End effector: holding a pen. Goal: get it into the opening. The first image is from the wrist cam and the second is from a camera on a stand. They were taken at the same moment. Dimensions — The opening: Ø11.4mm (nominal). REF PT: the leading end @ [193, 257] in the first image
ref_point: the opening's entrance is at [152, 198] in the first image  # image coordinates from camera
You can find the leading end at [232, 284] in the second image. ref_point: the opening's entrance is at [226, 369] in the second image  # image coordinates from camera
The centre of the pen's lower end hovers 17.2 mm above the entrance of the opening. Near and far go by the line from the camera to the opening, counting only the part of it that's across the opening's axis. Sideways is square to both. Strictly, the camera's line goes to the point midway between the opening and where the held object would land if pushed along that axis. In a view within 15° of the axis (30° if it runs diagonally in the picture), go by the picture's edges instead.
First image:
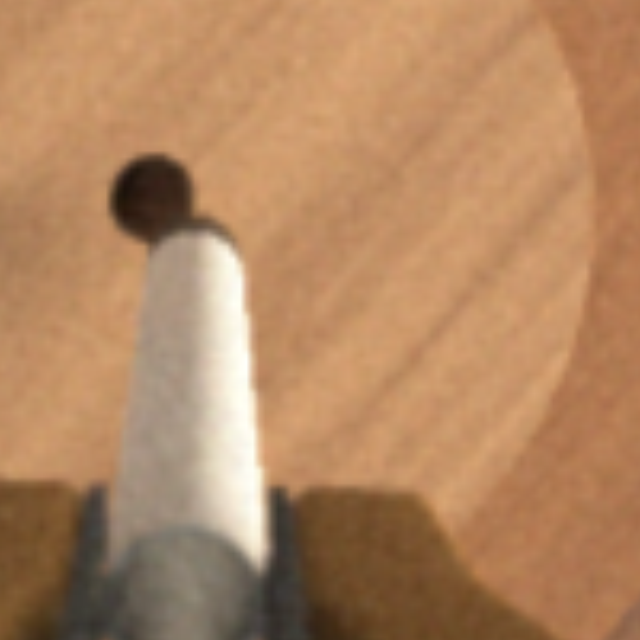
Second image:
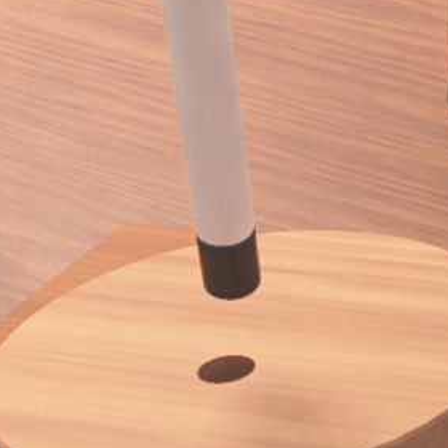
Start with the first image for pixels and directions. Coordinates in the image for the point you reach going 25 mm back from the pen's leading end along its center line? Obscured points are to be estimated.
[192, 298]
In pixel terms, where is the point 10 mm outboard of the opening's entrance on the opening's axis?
[176, 212]
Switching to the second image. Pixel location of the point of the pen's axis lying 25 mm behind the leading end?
[218, 182]
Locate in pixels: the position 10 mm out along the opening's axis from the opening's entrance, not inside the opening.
[217, 323]
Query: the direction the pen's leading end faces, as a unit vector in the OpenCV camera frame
[0.00, 0.69, 0.72]
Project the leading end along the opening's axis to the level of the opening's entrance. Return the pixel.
[247, 363]
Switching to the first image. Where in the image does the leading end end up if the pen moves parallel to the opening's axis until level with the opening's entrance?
[151, 231]
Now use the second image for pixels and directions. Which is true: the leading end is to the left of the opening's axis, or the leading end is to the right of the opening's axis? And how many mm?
4 mm right
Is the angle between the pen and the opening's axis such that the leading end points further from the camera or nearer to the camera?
Further
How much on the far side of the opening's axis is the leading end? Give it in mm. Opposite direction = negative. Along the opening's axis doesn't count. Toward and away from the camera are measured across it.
1
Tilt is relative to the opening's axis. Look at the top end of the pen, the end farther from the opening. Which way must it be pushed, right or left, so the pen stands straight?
Left
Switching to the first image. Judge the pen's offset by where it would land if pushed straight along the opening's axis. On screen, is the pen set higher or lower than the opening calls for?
lower
